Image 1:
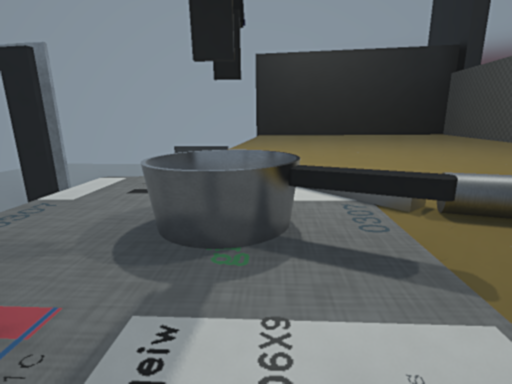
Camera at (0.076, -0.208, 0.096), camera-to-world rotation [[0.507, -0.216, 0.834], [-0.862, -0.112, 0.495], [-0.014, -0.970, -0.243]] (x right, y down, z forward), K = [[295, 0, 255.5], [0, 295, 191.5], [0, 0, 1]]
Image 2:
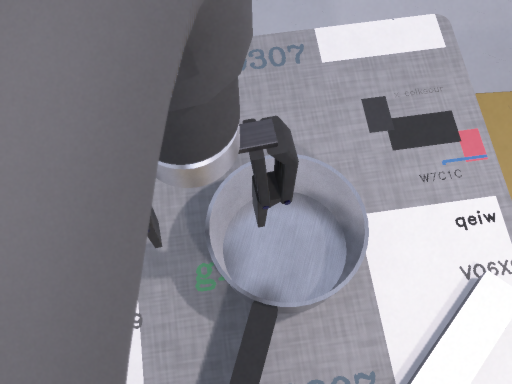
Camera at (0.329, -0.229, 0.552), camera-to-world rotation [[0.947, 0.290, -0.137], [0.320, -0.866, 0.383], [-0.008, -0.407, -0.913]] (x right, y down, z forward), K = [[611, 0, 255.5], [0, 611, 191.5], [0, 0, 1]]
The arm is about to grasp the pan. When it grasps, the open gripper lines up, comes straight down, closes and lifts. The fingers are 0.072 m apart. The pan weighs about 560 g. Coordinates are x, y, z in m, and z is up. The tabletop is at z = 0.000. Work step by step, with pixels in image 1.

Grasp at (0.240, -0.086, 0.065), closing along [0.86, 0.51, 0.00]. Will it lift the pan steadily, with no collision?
Open fingertips: (230, 157) and (219, 174)
Their height above the table: 0.065 m
Way in: clear.
Between the pads: nothing. They close 0.004 m short of it.
Answer: No
